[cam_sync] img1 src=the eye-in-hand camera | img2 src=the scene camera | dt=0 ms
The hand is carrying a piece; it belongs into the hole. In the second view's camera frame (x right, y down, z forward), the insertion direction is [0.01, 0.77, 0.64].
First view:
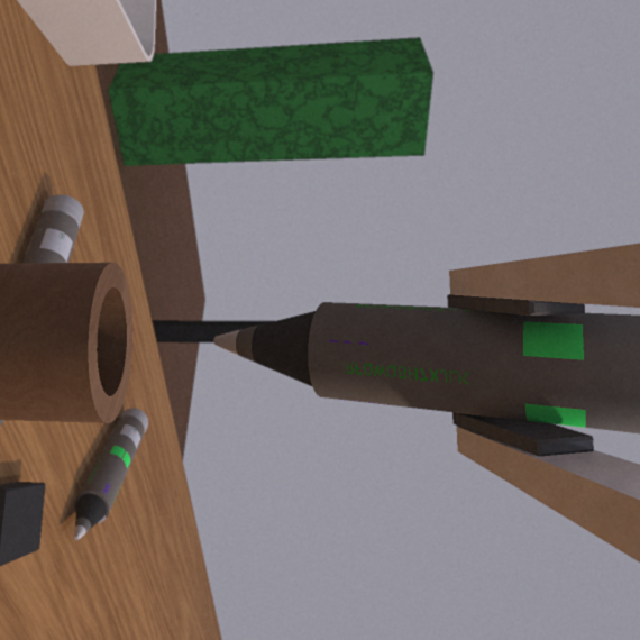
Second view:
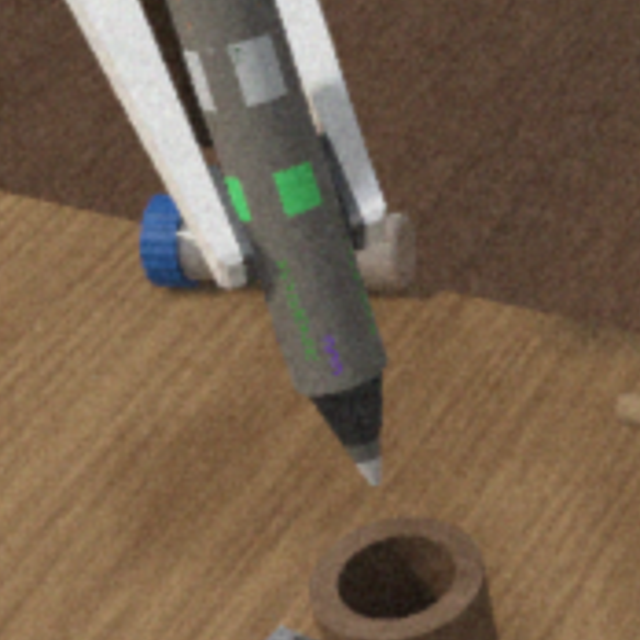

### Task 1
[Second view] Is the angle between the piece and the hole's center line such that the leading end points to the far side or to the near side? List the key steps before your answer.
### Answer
If it were straight, the piece would be seen about 48° from end-on
It's seen about 68° from end-on
Its back end leans 68 - 48 = 20° to the far side, so its leading end points to the near side
So: near side
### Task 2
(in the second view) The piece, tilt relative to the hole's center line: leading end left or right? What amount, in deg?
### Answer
right, 5°
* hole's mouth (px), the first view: (113,340)
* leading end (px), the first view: (215,340)
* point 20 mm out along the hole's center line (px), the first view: (207,341)
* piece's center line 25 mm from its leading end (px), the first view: (337,350)
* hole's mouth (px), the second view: (396,576)
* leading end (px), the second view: (376,483)
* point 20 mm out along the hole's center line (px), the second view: (379,501)
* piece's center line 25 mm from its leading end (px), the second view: (337,361)
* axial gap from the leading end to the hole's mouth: 22.2 mm
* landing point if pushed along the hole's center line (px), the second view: (394,567)
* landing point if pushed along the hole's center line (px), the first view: (109,339)
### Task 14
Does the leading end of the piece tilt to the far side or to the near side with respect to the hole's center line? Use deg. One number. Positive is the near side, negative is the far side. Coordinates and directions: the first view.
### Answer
-20
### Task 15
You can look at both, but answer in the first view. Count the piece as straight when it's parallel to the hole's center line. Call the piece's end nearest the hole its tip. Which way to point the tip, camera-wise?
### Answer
Toward the camera.
